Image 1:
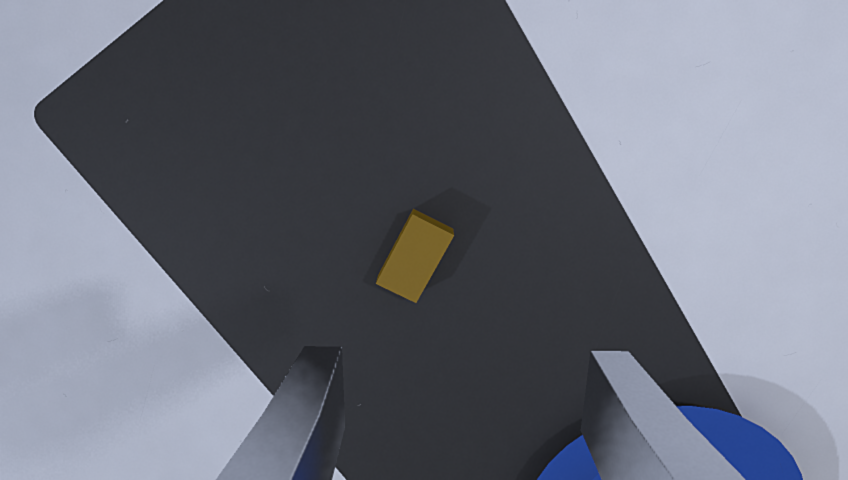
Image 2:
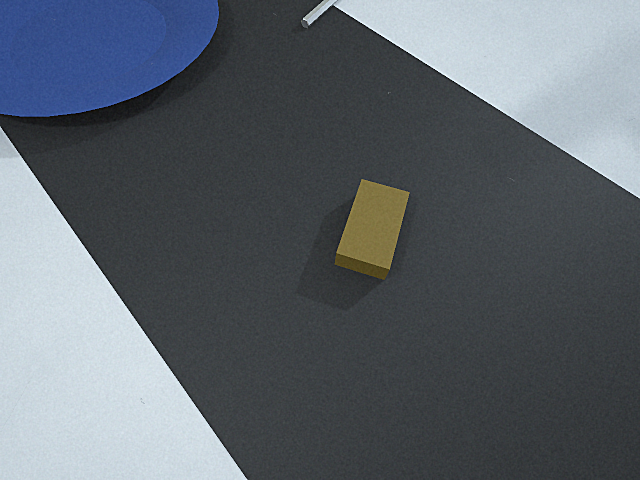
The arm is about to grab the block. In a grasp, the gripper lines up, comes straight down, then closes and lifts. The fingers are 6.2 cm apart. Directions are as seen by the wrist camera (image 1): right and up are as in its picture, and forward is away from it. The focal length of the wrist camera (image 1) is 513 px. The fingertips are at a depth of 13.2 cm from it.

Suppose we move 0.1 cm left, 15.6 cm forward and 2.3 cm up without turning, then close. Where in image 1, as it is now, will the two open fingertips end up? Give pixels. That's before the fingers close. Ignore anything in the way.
(384, 266) and (495, 268)

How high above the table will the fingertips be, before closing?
0.6 cm

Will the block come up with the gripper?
No
